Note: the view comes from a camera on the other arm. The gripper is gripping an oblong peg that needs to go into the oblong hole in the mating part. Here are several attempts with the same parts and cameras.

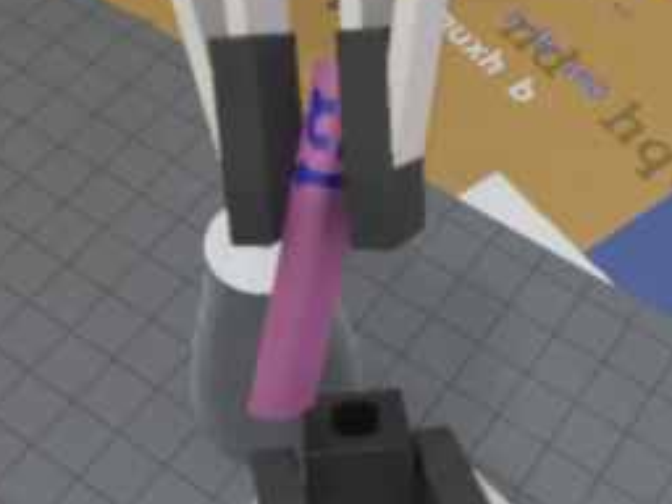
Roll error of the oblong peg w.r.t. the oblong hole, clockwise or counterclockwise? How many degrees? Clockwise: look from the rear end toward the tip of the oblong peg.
clockwise, 26°

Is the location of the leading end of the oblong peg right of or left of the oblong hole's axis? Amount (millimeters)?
left, 13.3 mm

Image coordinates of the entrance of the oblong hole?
[355, 417]

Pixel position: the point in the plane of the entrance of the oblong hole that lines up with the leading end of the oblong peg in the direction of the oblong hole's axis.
[284, 422]

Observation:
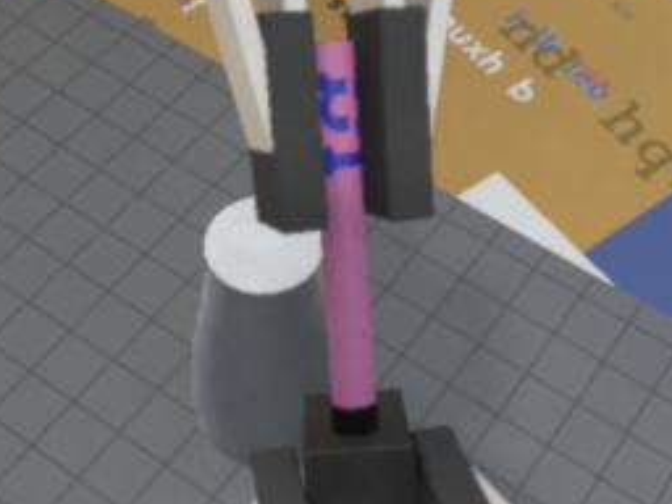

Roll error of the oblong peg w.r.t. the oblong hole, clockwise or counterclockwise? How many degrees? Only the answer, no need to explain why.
0°

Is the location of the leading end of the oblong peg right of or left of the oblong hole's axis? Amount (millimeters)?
0.0 mm

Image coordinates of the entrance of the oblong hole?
[355, 417]

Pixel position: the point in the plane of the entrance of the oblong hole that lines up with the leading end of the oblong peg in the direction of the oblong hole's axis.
[354, 417]

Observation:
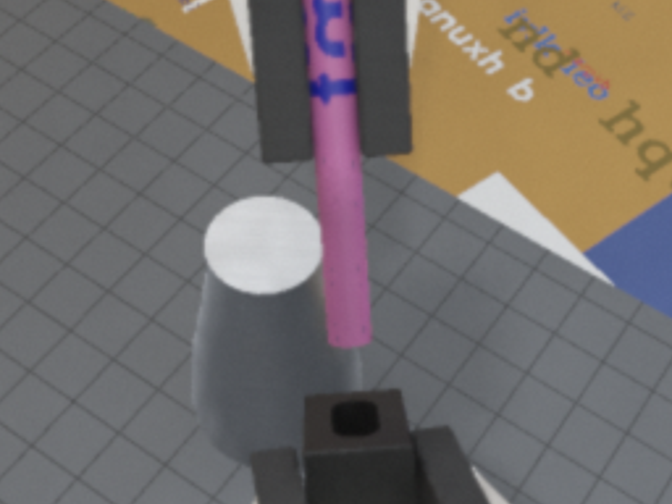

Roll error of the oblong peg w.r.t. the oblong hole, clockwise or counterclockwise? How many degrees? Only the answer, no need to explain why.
0°

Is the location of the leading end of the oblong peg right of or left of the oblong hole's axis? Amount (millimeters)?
0.0 mm

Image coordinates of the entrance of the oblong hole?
[355, 417]

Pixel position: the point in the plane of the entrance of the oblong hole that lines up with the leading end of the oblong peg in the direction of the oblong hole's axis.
[355, 417]

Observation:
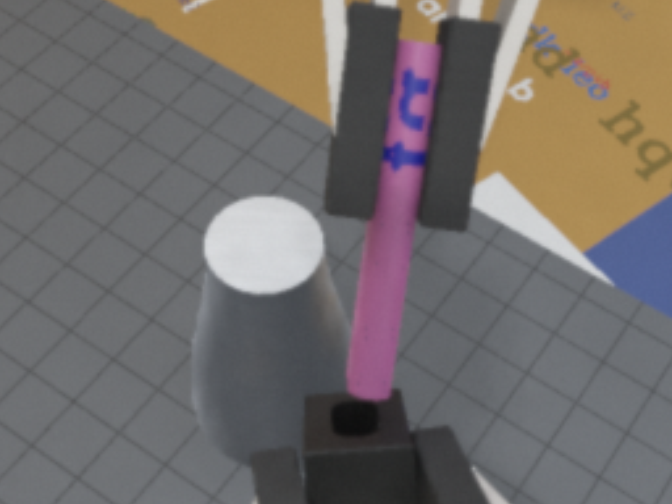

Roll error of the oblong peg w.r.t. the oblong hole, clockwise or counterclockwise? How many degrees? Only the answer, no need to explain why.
0°

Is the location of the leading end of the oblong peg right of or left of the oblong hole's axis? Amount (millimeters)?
right, 2.8 mm

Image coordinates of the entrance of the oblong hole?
[355, 417]

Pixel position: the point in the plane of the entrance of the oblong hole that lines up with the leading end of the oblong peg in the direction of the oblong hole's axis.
[369, 410]
